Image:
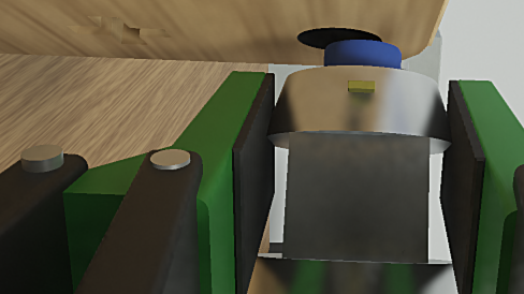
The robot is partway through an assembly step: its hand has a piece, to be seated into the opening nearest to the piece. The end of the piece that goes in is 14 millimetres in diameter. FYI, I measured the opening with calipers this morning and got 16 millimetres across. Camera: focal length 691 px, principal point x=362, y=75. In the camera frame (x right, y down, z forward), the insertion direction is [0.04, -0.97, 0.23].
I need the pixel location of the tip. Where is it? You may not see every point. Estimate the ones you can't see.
x=363, y=49

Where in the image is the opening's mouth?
x=339, y=40

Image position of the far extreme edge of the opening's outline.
x=339, y=51

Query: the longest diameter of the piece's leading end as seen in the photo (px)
73 px

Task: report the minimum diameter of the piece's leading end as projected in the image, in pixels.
19 px

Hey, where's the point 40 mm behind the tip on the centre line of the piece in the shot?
x=354, y=278

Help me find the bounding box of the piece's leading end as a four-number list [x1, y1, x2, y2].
[326, 39, 399, 59]

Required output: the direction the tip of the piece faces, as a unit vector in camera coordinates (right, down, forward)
[0.04, -0.97, 0.23]

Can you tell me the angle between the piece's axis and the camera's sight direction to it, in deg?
75°

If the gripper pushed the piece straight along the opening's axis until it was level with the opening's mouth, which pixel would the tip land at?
x=363, y=35

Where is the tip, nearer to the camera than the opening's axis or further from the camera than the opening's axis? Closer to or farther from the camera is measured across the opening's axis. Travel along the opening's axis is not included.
Nearer

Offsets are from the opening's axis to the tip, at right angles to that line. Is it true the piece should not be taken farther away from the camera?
No

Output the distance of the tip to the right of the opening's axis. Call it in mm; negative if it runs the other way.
4

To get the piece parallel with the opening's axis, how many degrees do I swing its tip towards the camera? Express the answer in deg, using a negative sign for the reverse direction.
0

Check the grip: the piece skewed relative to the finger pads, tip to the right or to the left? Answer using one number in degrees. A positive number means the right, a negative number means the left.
0

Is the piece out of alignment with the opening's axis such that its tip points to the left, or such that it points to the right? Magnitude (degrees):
0°
